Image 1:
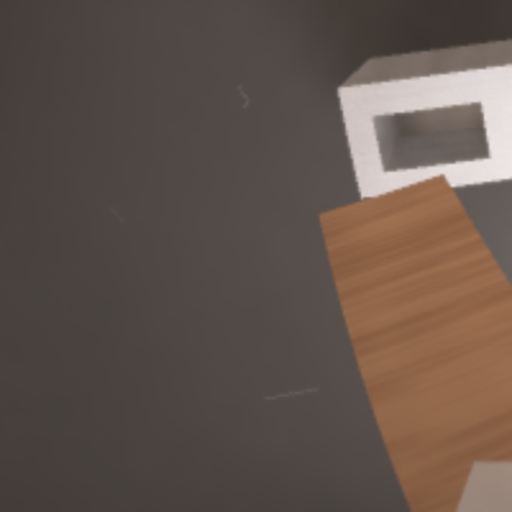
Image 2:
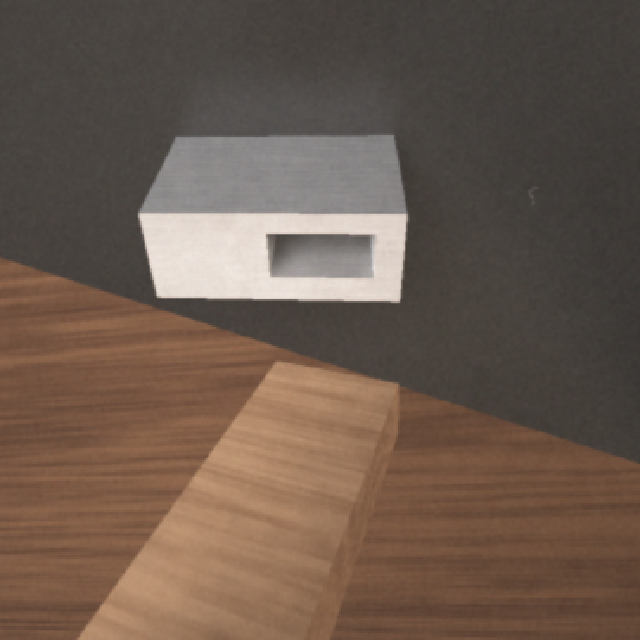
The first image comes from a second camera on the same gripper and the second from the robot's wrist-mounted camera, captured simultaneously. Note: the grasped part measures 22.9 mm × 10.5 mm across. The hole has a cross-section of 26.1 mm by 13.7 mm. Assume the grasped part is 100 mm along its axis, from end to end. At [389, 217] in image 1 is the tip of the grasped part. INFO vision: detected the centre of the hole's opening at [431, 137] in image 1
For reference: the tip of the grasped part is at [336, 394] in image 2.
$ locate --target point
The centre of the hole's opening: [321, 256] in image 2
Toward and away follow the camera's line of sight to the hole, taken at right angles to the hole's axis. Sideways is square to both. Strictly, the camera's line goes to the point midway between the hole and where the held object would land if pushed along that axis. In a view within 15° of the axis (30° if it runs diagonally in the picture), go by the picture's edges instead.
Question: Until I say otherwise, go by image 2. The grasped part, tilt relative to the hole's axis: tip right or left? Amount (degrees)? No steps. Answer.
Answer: 18° right

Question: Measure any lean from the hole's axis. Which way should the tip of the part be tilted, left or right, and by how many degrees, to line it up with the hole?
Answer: Left, 18 degrees

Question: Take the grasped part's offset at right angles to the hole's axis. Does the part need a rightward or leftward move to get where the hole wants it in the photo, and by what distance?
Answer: Leftward, 3.9 mm

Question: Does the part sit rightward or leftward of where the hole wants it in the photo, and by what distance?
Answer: Rightward, 3.9 mm

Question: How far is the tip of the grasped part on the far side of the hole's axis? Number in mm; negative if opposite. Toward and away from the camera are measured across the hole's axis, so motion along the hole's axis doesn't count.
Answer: -1.5

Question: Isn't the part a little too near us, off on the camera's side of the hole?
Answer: Yes

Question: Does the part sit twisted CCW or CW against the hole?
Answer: It sits twisted 4° CCW.

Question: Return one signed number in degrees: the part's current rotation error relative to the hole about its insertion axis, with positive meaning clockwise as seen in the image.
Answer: -4

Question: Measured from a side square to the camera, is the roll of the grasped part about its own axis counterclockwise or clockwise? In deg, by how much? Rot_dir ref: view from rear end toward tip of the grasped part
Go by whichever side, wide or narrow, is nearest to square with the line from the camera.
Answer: 23° counterclockwise

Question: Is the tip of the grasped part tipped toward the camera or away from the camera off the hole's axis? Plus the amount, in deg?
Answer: 13° away

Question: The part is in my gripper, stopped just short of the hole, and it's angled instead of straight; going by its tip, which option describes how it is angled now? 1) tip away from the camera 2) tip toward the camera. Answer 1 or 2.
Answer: 1
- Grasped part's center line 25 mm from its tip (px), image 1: [427, 307]
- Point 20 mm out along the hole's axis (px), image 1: [422, 165]
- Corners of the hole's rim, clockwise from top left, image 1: [371, 116], [481, 101], [491, 158], [383, 172]
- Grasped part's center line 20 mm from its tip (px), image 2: [298, 470]
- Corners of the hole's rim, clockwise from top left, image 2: [266, 233], [376, 234], [373, 278], [269, 277]
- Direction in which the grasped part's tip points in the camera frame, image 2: [0.39, -0.35, 0.85]
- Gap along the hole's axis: 42.8 mm
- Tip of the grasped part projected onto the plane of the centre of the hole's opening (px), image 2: [337, 252]
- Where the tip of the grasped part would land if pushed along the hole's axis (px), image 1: [416, 145]

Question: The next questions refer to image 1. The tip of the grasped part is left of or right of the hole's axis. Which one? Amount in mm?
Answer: 2.7 mm left
